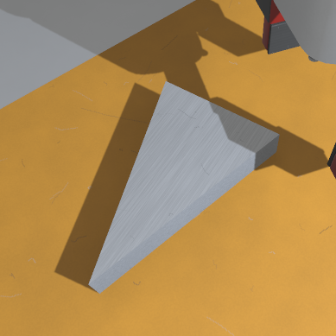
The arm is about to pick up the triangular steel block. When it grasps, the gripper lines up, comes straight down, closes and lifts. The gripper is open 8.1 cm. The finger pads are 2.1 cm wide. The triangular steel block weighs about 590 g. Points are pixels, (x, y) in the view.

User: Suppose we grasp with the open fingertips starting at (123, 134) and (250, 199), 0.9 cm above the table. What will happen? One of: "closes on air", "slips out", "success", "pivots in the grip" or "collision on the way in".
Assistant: success
